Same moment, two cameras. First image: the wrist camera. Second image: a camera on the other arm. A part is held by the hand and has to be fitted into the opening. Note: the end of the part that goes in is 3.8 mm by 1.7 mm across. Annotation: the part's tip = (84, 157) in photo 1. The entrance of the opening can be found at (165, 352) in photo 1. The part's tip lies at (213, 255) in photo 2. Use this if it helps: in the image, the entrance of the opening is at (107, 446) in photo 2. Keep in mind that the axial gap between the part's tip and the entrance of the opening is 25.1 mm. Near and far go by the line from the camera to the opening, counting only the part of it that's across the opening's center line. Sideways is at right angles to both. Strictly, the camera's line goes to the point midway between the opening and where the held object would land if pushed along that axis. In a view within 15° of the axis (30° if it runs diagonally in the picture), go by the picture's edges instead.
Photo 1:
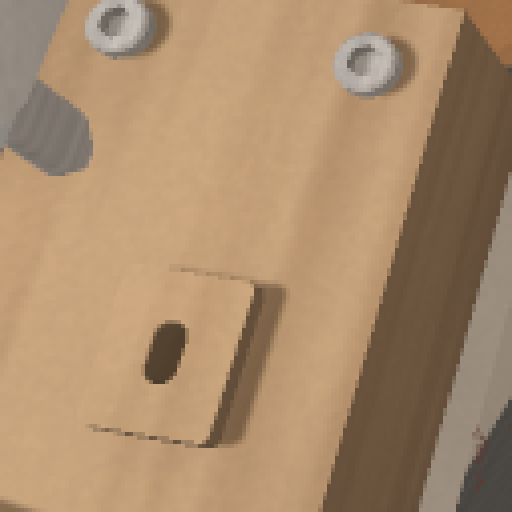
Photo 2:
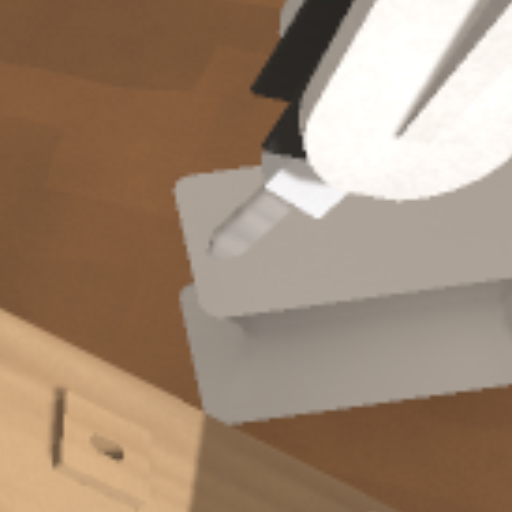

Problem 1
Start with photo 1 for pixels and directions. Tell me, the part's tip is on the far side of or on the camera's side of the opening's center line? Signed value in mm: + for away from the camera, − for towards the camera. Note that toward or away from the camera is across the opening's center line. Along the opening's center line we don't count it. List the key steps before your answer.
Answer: Photo 1: tip at (84, 157), opening at (165, 352)
Photo 2: tip at (213, 255), opening at (107, 446)
Let g be the gap along the axis, d the offset away from photo 1's camera, and s the offset downward in photo 1
s ≈ -7.5 mm
In photo 1 it looks 9.0 mm out along the axis: 0.48 g + 0.87 d + 0.05 s = 9.0
In photo 2 it looks 19.2 mm out along the axis: 0.75 g - 0.63 d + 0.21 s = 19.2
Solving: g = 25.1 mm, d = -3.1 mm
=> -3.1

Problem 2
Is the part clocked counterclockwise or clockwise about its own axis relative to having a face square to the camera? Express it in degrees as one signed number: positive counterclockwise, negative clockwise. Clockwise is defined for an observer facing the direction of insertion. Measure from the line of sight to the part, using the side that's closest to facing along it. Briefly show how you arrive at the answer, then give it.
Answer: Across its tip, its midline runs from (79, 170) to (89, 144)
Square to the camera, that would run from (74, 168) to (94, 146)
So it's rolled about 24° counterclockwise
=> 24
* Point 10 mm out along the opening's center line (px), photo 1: (91, 315)
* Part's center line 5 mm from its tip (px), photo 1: (40, 125)
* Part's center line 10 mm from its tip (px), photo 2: (281, 194)
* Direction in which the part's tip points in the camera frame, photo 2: [-0.58, 0.60, 0.55]
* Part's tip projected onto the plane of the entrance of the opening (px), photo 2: (64, 382)
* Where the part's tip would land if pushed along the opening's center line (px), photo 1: (270, 280)

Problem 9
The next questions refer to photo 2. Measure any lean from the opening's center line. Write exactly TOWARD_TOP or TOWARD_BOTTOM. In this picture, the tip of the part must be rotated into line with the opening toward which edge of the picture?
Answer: TOWARD_TOP

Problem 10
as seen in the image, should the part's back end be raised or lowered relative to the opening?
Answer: it should be lowered.
